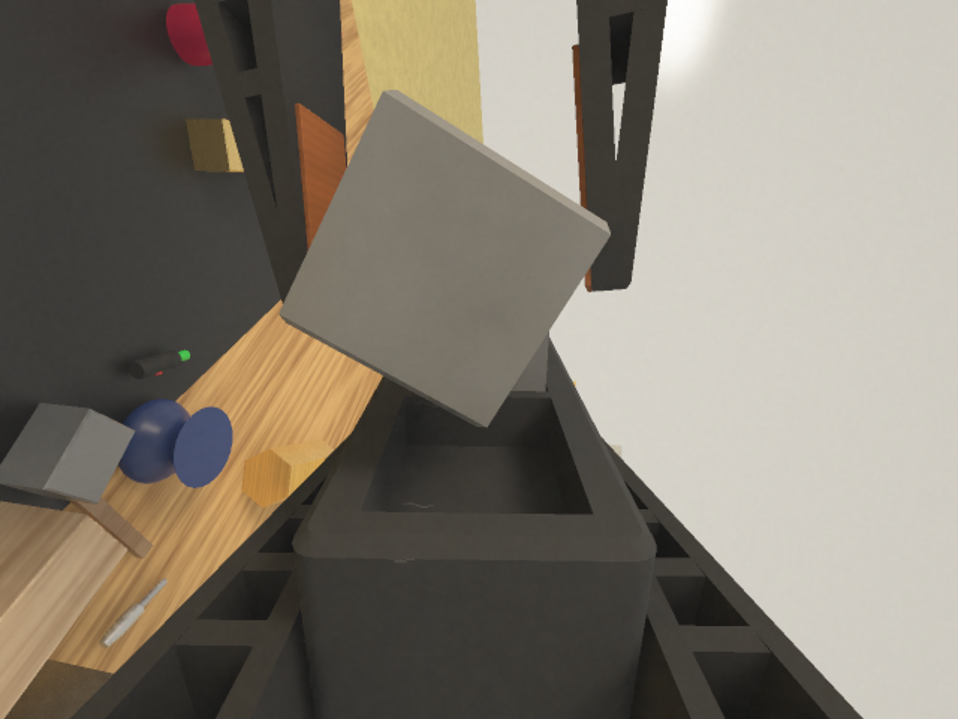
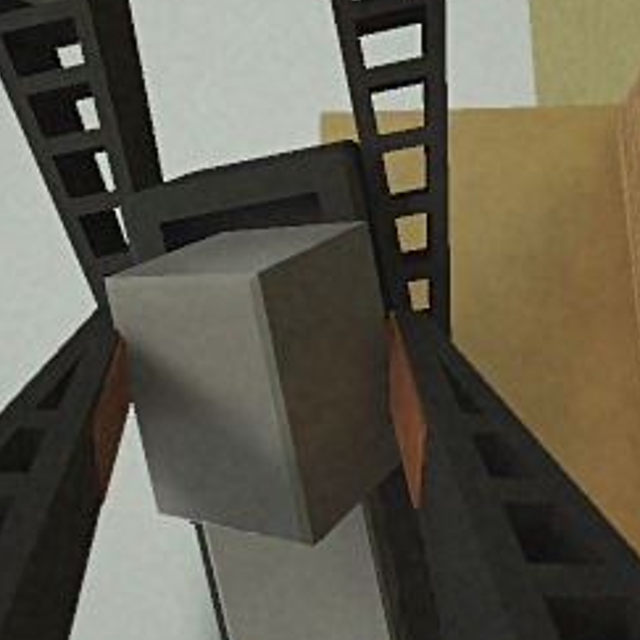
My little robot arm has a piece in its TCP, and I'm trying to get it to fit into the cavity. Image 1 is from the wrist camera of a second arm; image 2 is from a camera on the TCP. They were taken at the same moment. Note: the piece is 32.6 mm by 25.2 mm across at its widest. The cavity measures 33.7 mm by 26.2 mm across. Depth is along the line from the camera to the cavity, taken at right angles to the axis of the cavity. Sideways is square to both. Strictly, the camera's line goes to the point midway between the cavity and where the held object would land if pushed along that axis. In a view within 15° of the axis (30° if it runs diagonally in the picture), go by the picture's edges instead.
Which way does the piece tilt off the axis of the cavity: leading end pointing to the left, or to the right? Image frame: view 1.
left
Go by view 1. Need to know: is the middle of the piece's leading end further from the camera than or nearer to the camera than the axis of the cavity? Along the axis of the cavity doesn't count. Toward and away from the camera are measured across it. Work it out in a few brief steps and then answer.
View 1: leading end at (407, 341), cavity at (477, 441)
View 2: leading end at (315, 335), cavity at (258, 308)
Let g be the gap along the axis, d the offset away from view 1's camera, and s the offset to the right in view 1
s ≈ -9.9 mm
In view 1 it looks 13.7 mm out along the axis: 0.88 g + 0.47 d + 0.04 s = 13.7
In view 2 it looks 9.0 mm across the axis (right is positive): 0.73 d - 0.69 s = 9.0
Solving: g = 14.4 mm, d = 3.0 mm
Answer: further
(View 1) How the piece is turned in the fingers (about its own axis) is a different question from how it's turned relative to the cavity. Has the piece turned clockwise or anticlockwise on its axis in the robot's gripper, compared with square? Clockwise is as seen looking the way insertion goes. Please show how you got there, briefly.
Across its leading end, its midline runs from (331, 299) to (479, 381)
Square in the fingers, that would run from (340, 297) to (476, 387)
So it's rolled about 15° anticlockwise
Answer: anticlockwise
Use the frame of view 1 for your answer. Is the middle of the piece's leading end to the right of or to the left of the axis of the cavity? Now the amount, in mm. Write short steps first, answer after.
Leading end at (407, 341), cavity at (477, 441)
Gap along the axis ≈ 14.4 mm
Pushed straight in, it lands at (410, 433)
Its miss has a component of 67.3 px to the left
Scale that way ≈ 6.78 px/mm
Offset = 67.3 / 6.78 = 9.9 mm
Answer: 9.9 mm left
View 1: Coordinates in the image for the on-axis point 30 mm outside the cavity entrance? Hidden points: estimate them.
(480, 228)
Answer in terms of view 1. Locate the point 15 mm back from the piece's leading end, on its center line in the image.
(459, 246)
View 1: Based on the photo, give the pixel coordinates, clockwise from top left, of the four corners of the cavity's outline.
(404, 395), (551, 397), (593, 514), (360, 511)
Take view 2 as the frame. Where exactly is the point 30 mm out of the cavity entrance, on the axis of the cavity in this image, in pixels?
(224, 366)
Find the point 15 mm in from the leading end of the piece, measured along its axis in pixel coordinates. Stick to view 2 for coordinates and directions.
(252, 374)
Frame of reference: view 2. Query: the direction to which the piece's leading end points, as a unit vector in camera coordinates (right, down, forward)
[0.59, -0.23, 0.78]
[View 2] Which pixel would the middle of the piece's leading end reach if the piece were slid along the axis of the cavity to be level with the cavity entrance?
(322, 310)
